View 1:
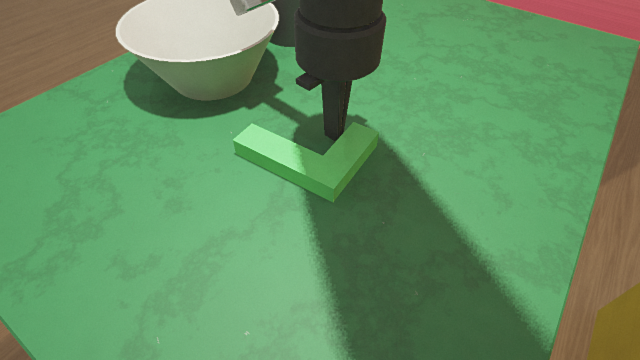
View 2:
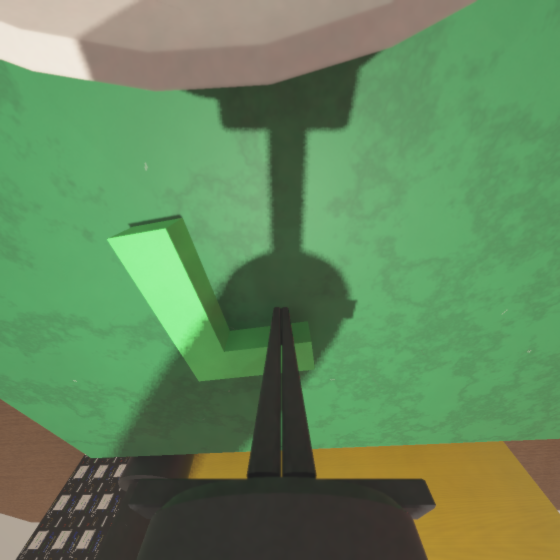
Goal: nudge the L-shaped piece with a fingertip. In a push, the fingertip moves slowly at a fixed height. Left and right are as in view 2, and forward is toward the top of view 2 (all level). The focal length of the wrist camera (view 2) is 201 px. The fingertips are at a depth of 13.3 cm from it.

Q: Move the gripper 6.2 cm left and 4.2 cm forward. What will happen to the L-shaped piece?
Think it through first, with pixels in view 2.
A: The push goes from (281, 316) to (170, 258).
In view 2, it goes mostly left.
The center of mass is at (221, 327). Projected to the push's height, it's at (223, 322).
The push's line passes above the center of mass.
Pushing left, above the center of mass, turns it counterclockwise.
Answer: It slides, and turns counterclockwise by about 15° (seen from above).

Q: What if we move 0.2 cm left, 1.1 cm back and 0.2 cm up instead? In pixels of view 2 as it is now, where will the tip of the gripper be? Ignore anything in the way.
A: (278, 330)
